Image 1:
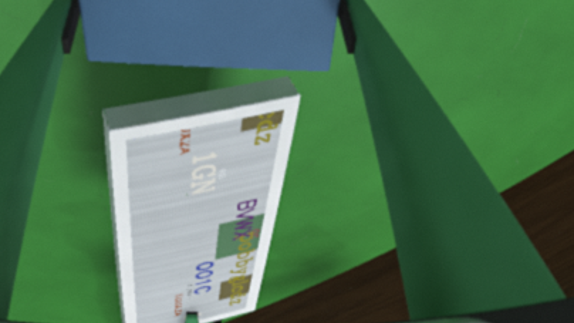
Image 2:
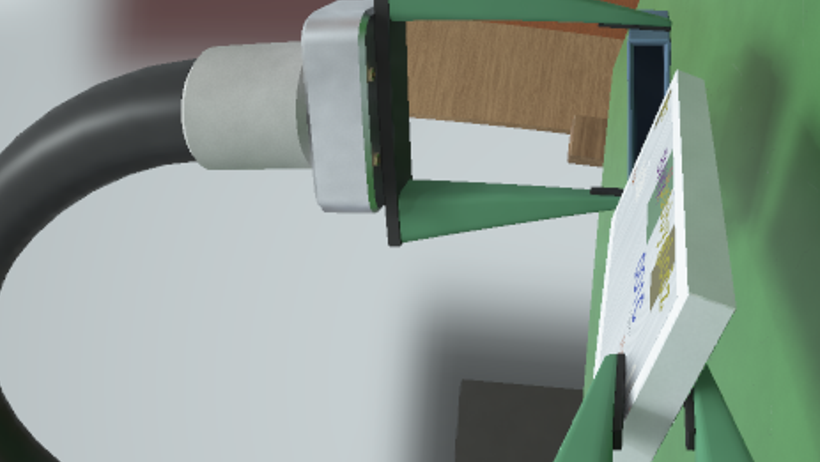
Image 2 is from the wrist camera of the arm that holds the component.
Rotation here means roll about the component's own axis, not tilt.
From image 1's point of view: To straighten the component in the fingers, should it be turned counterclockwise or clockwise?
clockwise
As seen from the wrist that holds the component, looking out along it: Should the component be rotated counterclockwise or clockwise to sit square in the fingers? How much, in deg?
counterclockwise, 22°
